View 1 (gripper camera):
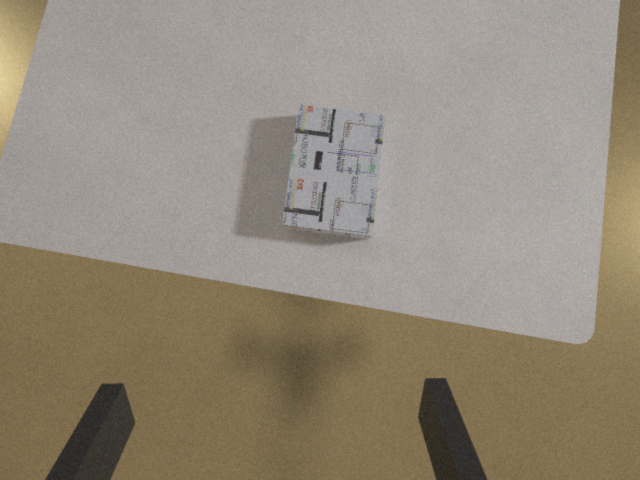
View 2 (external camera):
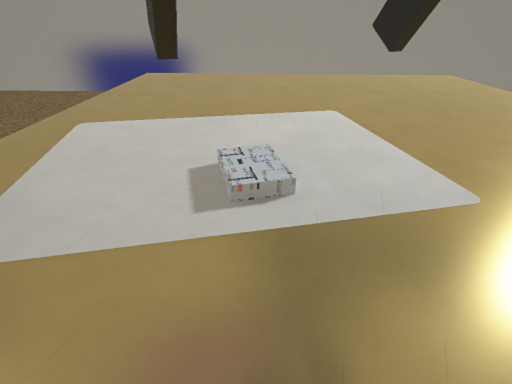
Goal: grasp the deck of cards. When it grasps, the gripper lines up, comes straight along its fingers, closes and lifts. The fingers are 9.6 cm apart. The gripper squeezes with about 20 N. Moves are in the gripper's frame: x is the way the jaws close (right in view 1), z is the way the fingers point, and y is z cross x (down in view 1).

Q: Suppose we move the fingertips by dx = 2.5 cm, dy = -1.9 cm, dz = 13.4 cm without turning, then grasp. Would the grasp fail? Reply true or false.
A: true

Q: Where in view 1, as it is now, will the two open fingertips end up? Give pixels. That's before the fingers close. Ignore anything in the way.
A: (253, 197) and (408, 197)

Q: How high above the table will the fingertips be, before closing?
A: 2.6 cm
